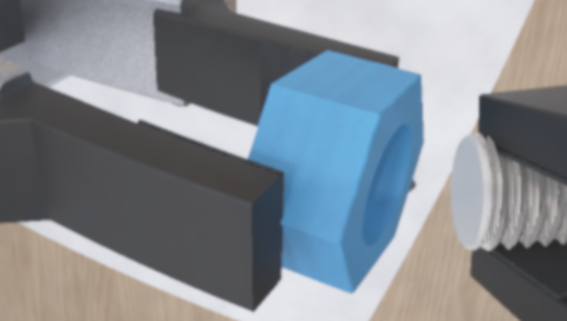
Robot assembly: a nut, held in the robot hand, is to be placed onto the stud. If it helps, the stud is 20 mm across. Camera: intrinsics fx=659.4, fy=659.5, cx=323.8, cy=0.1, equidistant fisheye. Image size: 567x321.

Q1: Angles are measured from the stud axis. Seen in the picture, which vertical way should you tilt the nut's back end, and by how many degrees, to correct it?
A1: Down, 17°
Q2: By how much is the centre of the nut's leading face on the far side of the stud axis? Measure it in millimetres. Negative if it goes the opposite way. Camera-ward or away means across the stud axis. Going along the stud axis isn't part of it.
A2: -1.4
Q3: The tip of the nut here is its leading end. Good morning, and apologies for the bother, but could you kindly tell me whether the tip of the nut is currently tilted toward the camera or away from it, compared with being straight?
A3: Toward
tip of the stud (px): (465, 192)
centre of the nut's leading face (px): (388, 185)
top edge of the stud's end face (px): (465, 137)
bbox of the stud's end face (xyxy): [450, 137, 483, 246]
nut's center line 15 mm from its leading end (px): (304, 158)
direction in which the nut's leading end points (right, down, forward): [0.89, 0.20, -0.40]
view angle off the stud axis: 73 deg
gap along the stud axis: 13.1 mm
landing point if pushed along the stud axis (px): (468, 183)
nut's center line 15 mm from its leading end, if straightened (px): (293, 184)
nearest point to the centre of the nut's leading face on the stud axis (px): (387, 193)
